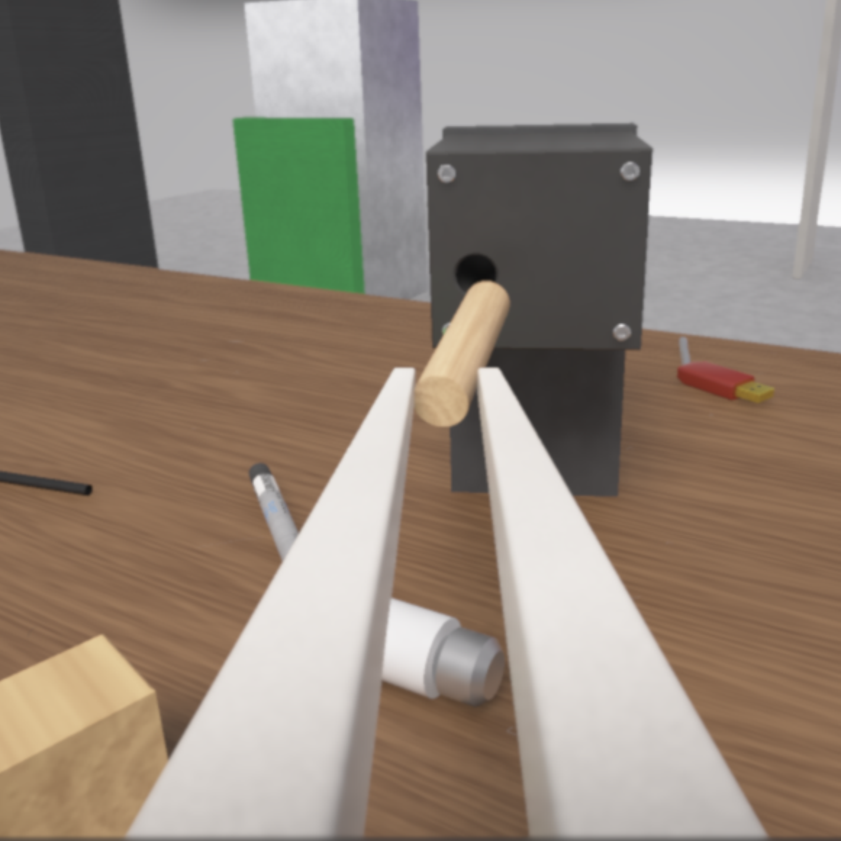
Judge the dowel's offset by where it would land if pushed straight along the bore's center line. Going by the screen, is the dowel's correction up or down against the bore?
The correction is down on the screen.

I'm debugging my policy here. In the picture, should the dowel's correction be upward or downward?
Downward

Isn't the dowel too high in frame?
Yes

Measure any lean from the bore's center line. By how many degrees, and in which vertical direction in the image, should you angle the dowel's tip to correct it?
6° down

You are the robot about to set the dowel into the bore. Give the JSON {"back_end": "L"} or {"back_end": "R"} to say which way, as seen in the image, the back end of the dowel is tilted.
{"back_end": "L"}

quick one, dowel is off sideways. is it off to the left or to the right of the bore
to the right
